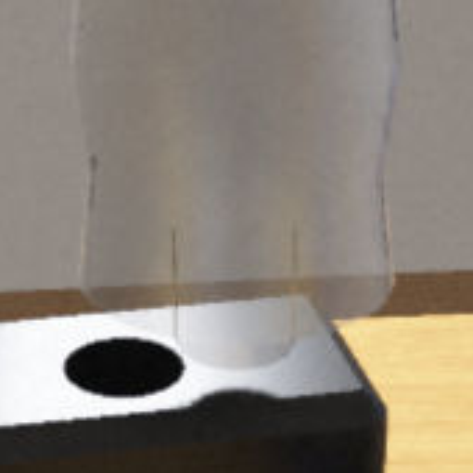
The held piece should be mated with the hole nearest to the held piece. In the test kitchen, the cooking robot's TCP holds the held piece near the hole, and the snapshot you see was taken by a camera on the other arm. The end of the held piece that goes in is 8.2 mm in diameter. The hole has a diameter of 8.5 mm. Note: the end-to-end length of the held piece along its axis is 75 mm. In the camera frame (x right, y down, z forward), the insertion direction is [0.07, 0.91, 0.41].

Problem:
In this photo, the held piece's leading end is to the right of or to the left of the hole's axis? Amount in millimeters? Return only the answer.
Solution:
7.7 mm right

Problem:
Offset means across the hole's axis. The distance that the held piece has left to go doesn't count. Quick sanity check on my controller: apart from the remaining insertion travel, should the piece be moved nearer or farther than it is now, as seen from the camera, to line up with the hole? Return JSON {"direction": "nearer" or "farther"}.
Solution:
{"direction": "farther"}

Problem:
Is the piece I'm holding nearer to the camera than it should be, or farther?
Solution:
It's nearer than it should be.
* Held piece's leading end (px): (234, 342)
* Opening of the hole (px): (123, 366)
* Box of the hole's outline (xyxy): [64, 337, 183, 397]
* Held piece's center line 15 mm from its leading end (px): (233, 139)
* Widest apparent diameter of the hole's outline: 119 px
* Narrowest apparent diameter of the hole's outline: 60 px
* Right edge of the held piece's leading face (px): (291, 342)
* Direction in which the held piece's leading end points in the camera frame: [0.07, 0.92, 0.38]
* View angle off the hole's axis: 60°
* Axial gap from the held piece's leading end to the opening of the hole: 3.1 mm
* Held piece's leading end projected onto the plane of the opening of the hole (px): (234, 381)
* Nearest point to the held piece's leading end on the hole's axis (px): (122, 328)
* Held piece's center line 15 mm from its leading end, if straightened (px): (236, 142)
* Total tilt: 2°
